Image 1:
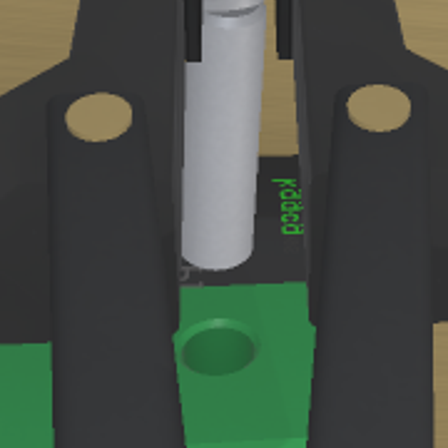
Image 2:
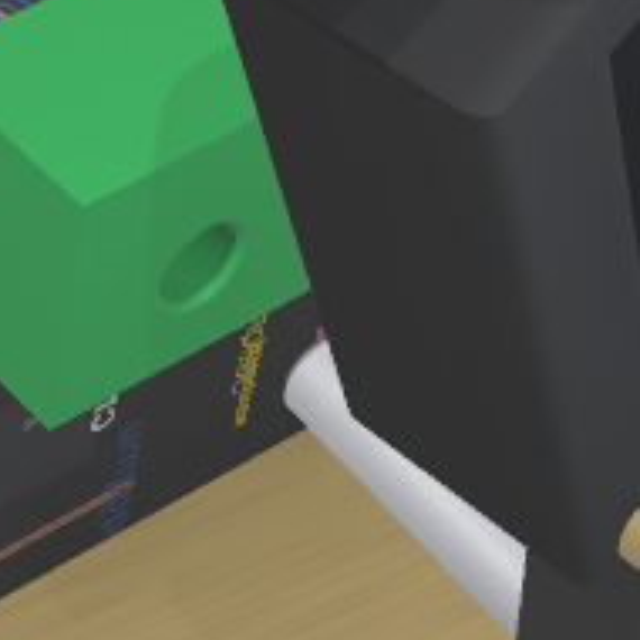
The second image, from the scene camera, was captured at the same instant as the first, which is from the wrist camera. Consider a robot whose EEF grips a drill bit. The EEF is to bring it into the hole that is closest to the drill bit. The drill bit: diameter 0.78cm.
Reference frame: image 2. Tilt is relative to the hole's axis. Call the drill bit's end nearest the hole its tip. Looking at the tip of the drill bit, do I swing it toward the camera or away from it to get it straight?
Toward
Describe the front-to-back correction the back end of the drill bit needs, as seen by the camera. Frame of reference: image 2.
Leaning away from the camera
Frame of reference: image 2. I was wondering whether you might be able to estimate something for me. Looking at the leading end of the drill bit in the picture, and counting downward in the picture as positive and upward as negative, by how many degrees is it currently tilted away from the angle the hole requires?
-3°
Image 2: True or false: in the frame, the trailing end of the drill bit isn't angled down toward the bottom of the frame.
False
